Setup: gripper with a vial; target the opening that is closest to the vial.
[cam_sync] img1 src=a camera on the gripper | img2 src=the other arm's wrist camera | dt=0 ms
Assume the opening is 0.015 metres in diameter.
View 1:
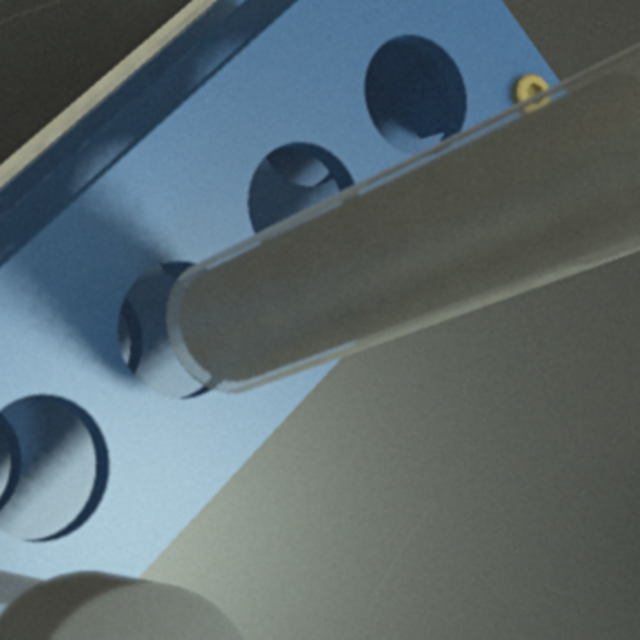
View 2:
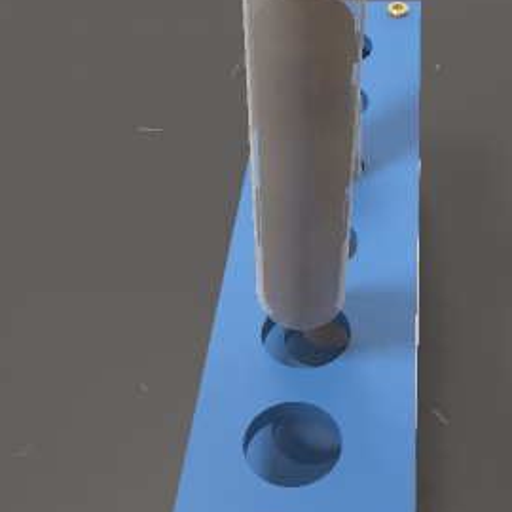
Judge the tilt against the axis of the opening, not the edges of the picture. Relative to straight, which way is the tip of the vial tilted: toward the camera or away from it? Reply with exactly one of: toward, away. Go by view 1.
toward
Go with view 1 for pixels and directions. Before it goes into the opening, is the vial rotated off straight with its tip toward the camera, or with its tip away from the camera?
It's rotated with its tip toward the camera.
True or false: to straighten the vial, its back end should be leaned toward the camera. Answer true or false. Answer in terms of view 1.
true
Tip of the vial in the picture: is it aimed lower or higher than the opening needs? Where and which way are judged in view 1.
lower
